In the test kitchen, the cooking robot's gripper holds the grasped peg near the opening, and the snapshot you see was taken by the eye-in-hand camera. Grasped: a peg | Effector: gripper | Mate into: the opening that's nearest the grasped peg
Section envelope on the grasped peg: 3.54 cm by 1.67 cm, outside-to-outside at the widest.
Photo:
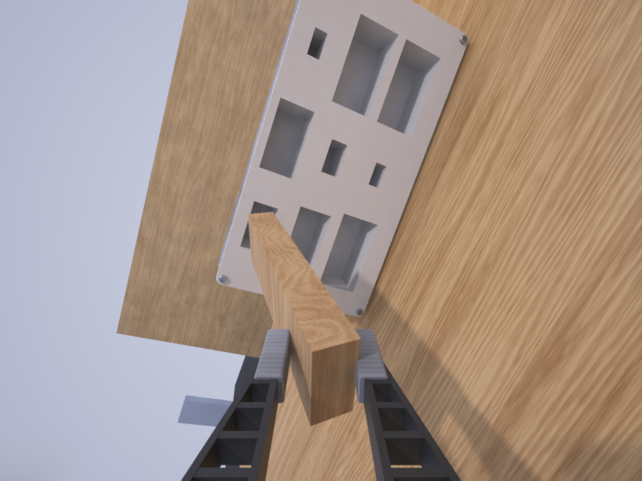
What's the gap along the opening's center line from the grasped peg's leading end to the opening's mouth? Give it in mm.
Unclear when looking along the axis: probably 27 to 52 mm. A side view would settle it.
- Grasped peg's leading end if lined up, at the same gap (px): (260, 236)
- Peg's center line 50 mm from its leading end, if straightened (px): (264, 256)
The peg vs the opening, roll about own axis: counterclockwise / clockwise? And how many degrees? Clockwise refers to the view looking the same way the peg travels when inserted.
Counterclockwise, 22°
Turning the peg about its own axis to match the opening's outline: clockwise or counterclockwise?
Clockwise
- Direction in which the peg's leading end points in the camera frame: [-0.36, -0.41, 0.84]
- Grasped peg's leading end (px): (261, 237)
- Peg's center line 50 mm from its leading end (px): (279, 272)
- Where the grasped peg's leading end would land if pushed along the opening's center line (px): (260, 228)
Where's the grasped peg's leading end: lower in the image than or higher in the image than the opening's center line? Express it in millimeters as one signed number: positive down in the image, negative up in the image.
0.4
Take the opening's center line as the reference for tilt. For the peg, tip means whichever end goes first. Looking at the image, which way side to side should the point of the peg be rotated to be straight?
Right
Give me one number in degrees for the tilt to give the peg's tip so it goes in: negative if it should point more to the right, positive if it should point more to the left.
-9°
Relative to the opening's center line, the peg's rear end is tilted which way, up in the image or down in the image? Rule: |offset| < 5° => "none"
Down
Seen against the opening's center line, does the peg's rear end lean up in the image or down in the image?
Down
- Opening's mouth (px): (259, 227)
